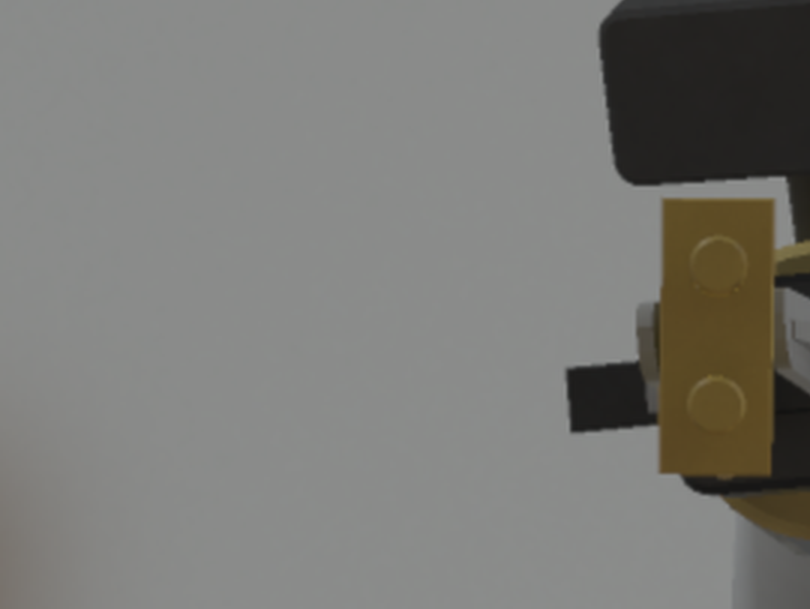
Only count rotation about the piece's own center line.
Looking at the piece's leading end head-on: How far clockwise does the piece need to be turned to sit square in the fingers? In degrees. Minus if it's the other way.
-6
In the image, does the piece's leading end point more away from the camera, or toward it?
Toward
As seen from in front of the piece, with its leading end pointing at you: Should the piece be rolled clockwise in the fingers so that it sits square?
No
